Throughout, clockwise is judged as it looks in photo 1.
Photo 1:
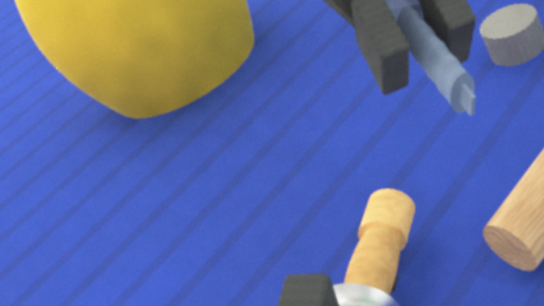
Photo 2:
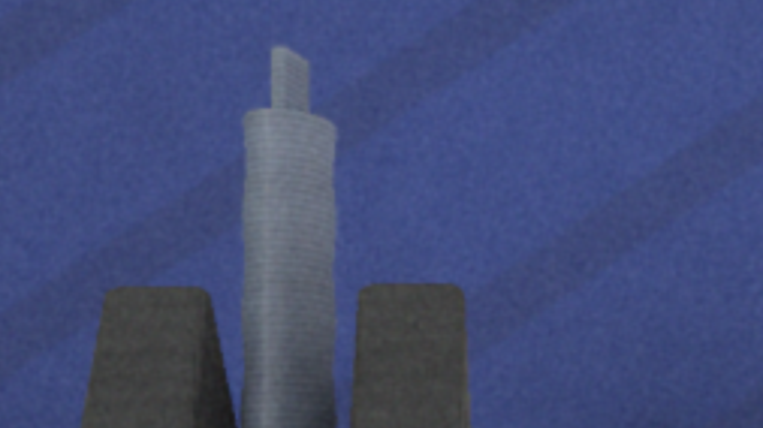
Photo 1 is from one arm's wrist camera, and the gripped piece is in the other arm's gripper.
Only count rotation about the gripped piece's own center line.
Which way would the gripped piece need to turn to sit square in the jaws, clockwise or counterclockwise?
counterclockwise
